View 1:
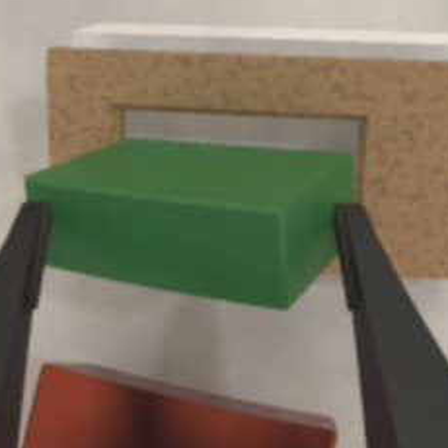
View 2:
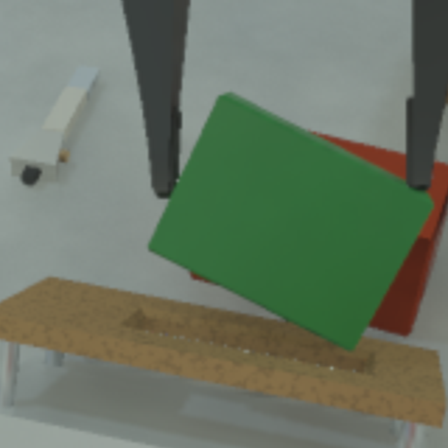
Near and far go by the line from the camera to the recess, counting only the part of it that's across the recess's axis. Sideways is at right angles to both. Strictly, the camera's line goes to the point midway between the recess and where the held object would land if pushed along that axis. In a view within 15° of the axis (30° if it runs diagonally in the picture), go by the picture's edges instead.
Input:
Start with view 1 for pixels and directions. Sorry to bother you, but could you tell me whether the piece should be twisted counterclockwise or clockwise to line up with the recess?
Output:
Clockwise
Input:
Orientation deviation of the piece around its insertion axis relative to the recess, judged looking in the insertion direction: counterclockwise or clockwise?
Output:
counterclockwise
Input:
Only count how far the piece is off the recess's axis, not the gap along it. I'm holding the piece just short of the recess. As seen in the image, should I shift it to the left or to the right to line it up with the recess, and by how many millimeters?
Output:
To the left, 2.5 mm
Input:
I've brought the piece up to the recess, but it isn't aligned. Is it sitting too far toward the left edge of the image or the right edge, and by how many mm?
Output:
The right edge, 2.5 mm
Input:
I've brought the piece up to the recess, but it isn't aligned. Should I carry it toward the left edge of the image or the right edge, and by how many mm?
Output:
The left edge, 2.5 mm
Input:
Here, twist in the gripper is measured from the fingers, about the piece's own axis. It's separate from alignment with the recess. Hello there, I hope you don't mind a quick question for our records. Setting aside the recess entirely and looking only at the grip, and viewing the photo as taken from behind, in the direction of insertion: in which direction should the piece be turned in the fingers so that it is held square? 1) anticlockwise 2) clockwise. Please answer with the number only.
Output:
2
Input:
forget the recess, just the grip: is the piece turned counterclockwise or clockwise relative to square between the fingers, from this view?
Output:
counterclockwise
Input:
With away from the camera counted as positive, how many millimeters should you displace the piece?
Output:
-1.3 mm
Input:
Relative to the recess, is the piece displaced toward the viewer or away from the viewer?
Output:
Away from the viewer
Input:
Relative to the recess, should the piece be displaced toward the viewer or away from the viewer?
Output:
Toward the viewer
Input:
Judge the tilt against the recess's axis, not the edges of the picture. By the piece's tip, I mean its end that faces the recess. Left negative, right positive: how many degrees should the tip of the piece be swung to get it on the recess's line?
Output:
-16°
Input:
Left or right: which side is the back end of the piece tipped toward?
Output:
Left
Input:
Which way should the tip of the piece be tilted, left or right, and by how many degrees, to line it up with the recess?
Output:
Left, 16 degrees
